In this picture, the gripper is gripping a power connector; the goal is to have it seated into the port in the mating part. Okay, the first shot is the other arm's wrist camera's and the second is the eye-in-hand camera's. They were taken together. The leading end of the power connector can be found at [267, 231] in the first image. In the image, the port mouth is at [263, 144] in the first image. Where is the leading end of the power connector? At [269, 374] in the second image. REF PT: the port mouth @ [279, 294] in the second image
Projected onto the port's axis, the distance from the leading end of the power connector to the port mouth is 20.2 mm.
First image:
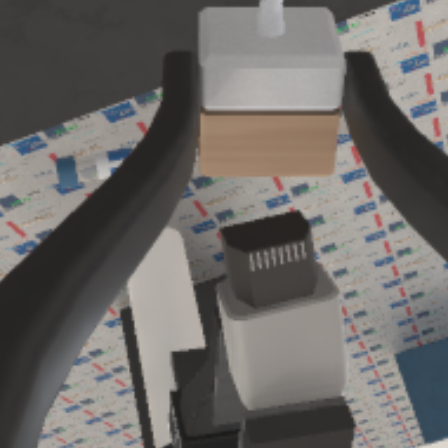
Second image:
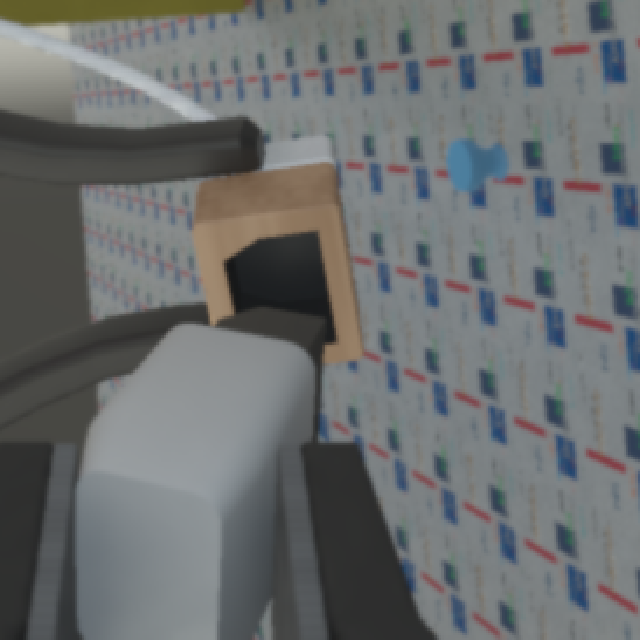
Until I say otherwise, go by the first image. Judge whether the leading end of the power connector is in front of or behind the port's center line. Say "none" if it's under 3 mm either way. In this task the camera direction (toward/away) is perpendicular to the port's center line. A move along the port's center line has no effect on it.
none
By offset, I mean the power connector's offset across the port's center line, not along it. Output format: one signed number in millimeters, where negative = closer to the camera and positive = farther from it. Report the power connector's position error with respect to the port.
-0.9
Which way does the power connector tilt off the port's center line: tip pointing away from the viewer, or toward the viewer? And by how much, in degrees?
14° away
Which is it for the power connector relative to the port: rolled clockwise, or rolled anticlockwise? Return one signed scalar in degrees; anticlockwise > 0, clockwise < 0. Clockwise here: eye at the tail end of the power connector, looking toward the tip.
-11
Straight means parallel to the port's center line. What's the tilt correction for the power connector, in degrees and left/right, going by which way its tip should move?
11° right
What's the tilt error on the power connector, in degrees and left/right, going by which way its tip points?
11° left
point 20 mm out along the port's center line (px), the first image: [258, 227]
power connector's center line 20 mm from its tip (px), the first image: [280, 320]
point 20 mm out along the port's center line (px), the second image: [280, 384]
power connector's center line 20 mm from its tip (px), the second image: [213, 464]
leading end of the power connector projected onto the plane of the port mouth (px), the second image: [269, 284]
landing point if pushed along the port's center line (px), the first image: [272, 147]
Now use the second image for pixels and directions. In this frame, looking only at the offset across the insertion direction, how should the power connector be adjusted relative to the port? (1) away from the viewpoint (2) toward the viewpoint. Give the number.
1
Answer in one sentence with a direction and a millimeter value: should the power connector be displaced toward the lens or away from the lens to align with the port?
It should be displaced 1.4 mm away from the lens.
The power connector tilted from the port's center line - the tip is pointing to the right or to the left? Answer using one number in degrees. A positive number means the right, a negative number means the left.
+16
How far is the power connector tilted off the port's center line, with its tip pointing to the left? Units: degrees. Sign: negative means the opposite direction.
-16
